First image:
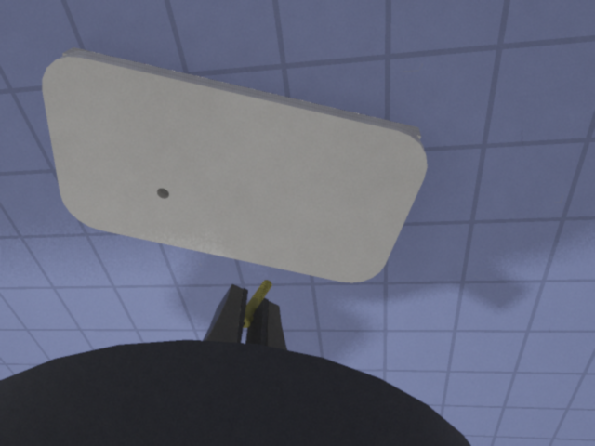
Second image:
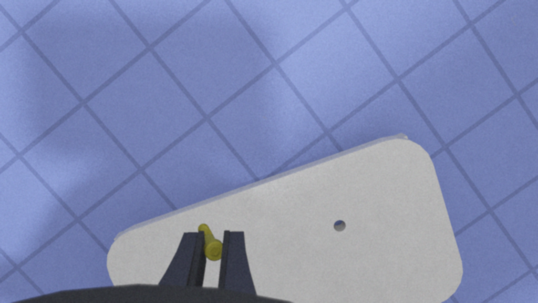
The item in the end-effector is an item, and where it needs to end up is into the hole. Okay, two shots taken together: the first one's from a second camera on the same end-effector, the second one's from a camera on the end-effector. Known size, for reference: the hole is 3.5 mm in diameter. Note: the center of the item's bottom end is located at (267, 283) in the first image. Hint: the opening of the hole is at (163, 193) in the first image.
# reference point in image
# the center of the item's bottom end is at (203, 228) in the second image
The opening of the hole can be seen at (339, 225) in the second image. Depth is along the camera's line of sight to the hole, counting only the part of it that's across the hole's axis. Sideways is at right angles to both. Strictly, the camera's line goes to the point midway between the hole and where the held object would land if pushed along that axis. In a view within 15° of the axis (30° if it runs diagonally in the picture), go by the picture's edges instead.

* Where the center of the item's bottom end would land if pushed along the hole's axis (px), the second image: (207, 215)
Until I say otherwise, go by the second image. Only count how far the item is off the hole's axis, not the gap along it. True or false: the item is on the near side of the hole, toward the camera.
True
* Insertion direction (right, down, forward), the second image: [-0.02, -0.21, 0.98]
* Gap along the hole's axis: 10.2 mm
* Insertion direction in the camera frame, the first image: [0.10, -0.60, 0.79]
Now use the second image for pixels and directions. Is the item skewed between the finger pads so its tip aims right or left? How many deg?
Left, 16 degrees
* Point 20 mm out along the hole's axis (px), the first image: (134, 238)
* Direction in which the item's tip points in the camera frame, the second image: [-0.30, -0.16, 0.94]
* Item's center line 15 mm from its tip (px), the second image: (213, 249)
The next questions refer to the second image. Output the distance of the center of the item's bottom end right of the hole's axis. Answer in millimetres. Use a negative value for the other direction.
-37.2
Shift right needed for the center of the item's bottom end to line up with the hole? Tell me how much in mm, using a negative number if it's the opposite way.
37.2
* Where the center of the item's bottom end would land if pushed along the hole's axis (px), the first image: (272, 259)
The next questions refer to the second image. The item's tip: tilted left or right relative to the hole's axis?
Left
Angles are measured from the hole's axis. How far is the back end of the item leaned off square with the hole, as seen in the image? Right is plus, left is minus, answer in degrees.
16°
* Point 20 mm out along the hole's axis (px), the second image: (353, 255)
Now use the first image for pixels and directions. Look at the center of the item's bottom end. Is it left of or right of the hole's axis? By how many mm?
Right, 36.6 mm
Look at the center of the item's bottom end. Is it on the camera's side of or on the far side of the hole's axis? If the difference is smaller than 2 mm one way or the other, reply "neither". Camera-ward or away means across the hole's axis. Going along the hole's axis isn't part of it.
Far side
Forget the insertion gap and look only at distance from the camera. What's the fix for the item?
Move it toward the camera.
